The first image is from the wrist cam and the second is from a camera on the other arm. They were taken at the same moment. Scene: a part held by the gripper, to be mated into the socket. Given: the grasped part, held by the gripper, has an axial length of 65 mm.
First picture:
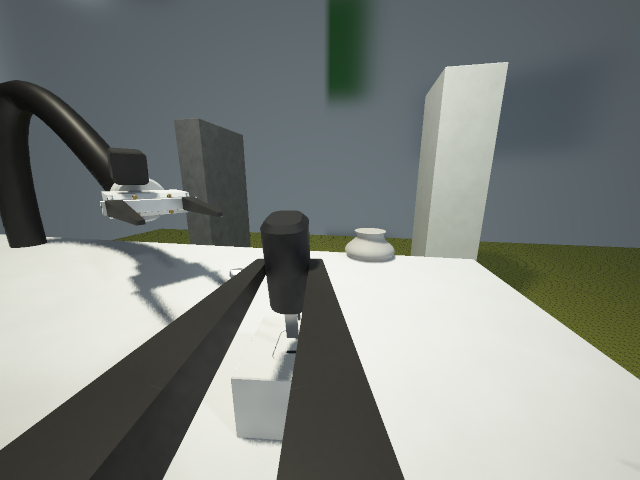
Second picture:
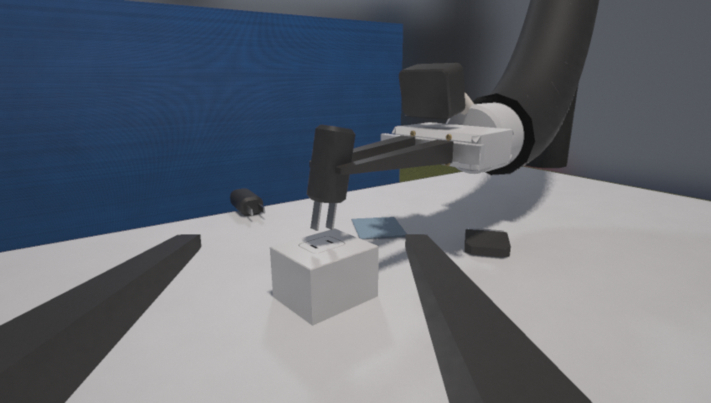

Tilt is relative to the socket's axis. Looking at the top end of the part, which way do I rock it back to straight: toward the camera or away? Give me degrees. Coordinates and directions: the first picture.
Away from the camera, 11°

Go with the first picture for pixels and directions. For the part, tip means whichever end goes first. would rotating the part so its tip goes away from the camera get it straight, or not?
no

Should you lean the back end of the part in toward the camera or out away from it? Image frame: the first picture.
away

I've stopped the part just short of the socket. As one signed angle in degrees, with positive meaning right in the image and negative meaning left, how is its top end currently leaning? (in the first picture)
-2°

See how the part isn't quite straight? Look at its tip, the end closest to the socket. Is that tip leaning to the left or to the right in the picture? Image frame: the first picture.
Right

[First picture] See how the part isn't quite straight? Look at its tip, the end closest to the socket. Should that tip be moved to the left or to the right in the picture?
Left
